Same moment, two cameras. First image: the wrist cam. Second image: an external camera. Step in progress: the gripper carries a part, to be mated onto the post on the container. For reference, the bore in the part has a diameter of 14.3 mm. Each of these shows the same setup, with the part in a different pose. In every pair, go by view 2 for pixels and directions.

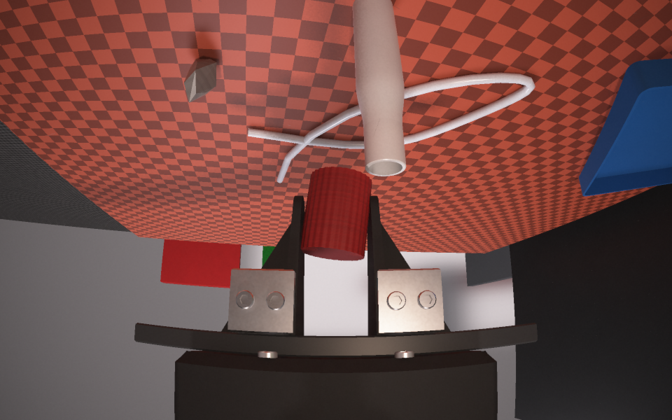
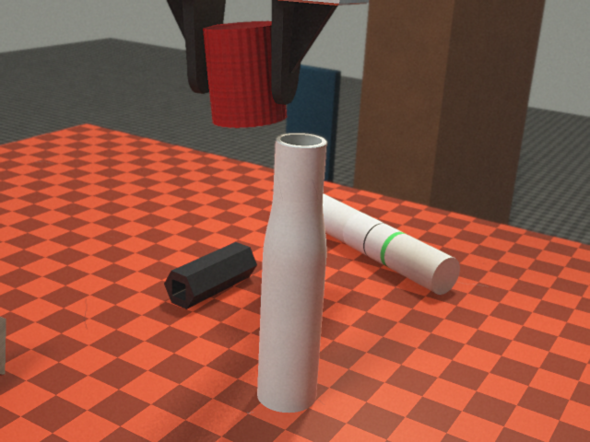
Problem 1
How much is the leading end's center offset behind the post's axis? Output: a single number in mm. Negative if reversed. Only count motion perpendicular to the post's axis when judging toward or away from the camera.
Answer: 4.4

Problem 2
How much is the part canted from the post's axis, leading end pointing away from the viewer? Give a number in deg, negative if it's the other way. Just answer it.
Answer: -2
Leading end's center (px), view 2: (249, 119)
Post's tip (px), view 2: (301, 139)
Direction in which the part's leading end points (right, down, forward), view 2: [0.07, 0.94, 0.33]
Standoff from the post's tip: 3.7 mm

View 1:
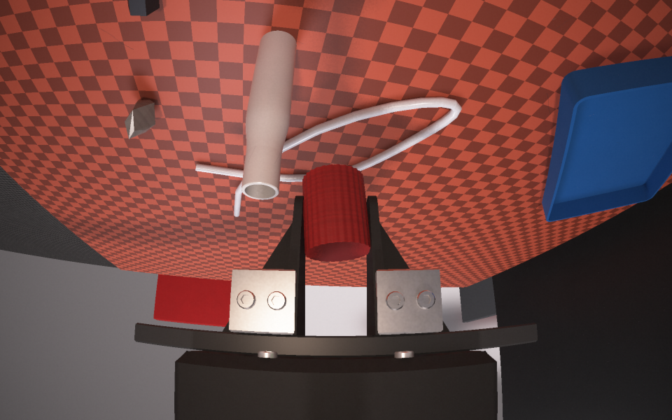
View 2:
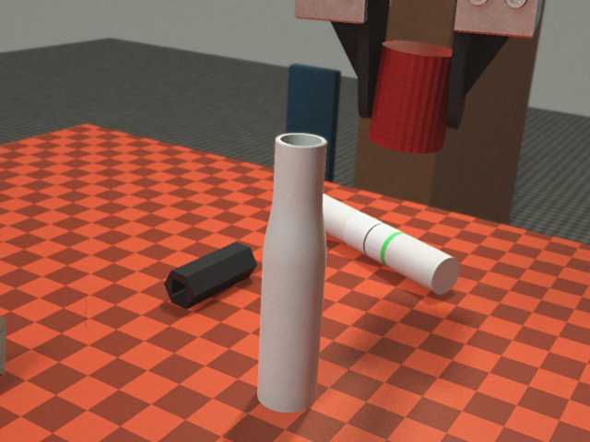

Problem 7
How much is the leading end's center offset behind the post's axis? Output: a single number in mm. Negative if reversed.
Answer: 2.7

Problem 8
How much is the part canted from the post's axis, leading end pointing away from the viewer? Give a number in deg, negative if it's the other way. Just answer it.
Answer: 1
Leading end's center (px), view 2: (405, 141)
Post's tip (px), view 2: (301, 139)
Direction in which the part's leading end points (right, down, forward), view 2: [-0.10, 0.92, 0.39]
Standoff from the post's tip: 0.9 mm
